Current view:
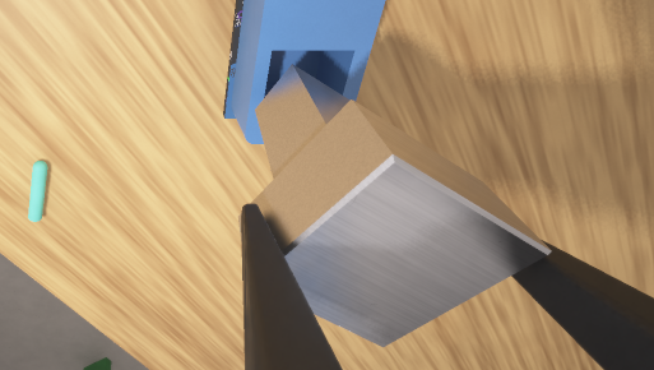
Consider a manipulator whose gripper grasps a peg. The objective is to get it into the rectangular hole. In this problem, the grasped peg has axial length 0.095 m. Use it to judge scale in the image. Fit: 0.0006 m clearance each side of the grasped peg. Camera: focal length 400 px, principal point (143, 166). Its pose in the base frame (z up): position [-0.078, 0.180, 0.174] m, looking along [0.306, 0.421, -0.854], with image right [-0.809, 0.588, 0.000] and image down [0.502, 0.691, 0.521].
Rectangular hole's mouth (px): (307, 79)
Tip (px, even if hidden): (304, 105)
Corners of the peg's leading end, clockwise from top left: (291, 66), (351, 104), (315, 141), (258, 107)
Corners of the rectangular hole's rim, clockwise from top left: (271, 50), (354, 50), (339, 106), (262, 106)
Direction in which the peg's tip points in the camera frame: [0.11, -0.56, 0.82]
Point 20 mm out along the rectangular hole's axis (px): (324, 95)
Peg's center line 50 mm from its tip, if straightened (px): (355, 163)
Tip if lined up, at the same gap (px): (315, 86)
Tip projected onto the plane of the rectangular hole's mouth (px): (296, 97)
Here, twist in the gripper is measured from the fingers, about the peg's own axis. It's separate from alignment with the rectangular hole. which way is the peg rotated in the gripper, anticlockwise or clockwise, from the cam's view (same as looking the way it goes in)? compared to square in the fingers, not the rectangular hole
clockwise
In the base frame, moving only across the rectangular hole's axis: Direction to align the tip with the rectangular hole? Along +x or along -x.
-x
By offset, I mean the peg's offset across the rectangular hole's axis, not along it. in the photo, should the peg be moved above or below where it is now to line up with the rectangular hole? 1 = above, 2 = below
1
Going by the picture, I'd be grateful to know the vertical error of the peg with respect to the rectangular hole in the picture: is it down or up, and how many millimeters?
Down, 8.8 mm
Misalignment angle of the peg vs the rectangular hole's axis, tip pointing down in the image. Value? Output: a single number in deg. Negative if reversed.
-3
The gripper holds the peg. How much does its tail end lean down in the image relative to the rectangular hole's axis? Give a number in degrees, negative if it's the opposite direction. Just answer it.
3
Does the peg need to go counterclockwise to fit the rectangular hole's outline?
Yes
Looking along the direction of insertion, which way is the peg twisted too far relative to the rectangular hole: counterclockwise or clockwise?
clockwise
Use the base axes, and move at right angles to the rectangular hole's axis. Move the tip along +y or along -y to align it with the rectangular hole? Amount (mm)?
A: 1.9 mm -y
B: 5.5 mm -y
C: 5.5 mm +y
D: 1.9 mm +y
B
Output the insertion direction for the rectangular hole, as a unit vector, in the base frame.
[0.00, 0.00, -1.00]
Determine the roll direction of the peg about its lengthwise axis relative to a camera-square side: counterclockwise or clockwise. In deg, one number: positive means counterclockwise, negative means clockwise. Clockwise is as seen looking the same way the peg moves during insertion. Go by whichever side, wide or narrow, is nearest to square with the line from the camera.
27
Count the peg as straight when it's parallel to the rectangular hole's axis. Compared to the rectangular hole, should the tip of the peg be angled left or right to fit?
Left.
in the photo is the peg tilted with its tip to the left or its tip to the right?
right
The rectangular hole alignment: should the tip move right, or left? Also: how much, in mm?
Right, 2.8 mm
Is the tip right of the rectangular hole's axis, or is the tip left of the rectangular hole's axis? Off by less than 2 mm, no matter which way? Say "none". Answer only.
Left
